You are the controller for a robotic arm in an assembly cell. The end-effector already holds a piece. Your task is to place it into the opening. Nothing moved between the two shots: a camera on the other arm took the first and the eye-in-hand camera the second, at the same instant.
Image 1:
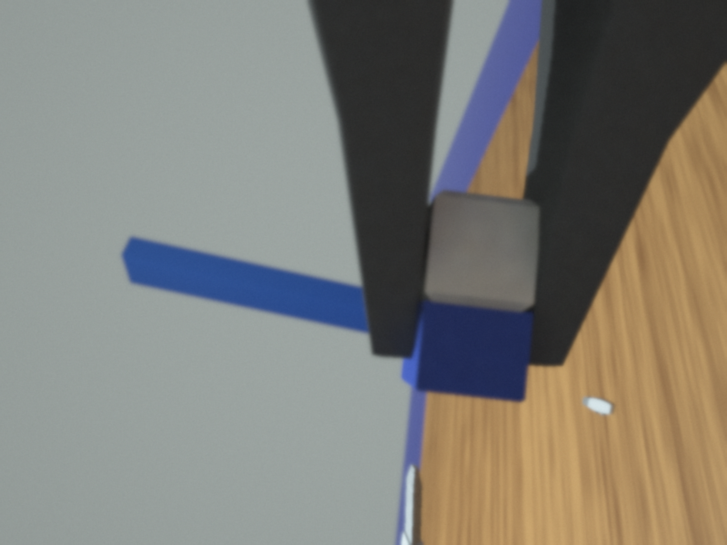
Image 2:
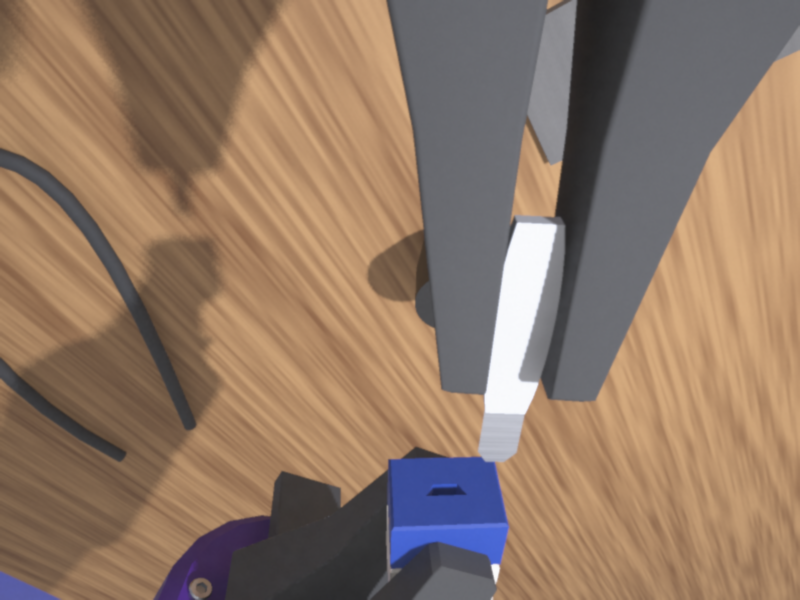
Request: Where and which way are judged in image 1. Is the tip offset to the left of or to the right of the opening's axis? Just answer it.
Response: left

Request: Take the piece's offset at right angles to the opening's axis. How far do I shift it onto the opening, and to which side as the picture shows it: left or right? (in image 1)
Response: 4.3 mm to the right

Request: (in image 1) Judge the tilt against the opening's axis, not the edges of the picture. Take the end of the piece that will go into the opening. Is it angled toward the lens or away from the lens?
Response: Toward the lens

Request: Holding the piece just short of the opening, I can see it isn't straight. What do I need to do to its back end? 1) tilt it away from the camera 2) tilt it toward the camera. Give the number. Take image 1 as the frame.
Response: 2

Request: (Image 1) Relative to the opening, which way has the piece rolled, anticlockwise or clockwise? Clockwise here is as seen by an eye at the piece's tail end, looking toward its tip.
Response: clockwise

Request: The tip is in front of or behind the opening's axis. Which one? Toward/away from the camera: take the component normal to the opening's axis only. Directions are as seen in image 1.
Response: behind

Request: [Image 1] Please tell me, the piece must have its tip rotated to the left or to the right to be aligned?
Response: To the right.

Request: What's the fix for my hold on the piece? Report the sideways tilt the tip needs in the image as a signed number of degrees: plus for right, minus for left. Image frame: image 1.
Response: 4°

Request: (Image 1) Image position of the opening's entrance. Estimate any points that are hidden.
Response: [455, 390]

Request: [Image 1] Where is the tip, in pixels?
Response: [415, 466]

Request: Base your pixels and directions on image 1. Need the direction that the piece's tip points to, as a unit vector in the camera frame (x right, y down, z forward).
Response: [0.03, -1.00, 0.09]

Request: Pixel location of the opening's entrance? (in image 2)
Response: [445, 489]

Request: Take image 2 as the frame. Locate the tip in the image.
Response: [494, 459]

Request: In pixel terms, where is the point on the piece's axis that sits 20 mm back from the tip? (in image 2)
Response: [516, 339]

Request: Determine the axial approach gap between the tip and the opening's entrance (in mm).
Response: 11.1

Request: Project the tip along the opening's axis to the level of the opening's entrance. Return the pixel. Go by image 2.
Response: [485, 508]

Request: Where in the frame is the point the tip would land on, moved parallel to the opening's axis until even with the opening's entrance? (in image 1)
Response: [423, 384]
